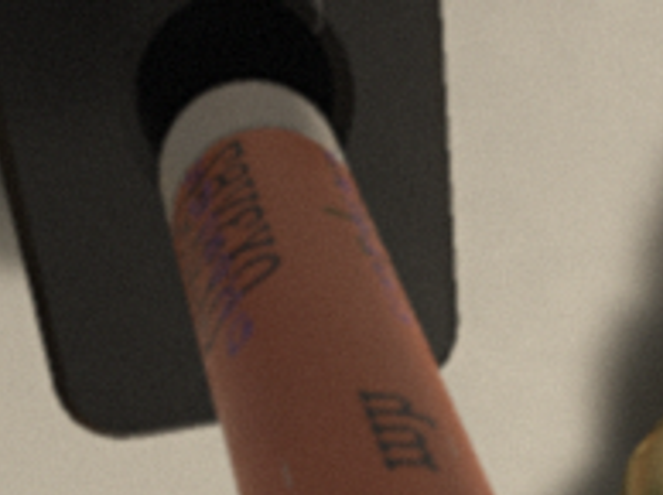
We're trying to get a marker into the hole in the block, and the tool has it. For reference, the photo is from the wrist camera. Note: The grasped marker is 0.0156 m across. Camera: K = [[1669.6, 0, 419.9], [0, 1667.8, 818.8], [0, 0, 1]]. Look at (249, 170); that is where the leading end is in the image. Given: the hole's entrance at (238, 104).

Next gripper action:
It's lined up and straight, so slide it straight in.
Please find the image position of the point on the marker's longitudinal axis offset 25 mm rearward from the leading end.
(294, 300)
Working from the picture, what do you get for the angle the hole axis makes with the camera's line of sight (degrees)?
21°
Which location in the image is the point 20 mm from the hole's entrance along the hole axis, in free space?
(269, 191)
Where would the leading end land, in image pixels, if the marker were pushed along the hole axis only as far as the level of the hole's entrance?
(228, 110)
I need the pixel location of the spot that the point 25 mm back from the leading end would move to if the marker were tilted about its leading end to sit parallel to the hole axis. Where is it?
(294, 300)
